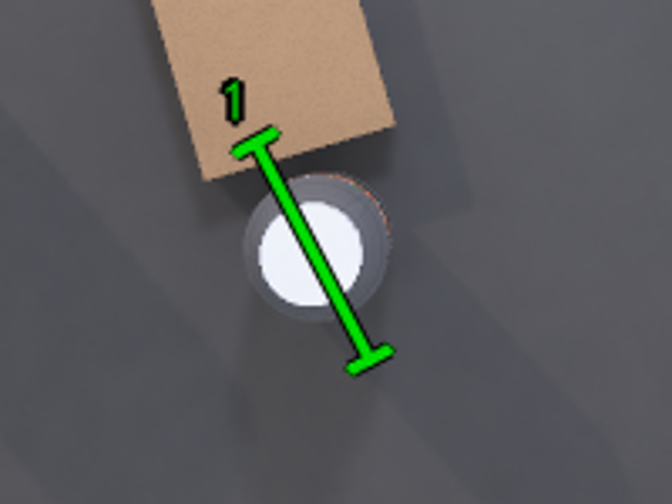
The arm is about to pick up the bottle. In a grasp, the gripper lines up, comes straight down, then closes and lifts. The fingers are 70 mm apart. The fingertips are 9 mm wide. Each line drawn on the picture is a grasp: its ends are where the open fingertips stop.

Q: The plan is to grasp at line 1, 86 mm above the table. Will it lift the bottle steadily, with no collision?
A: Yes
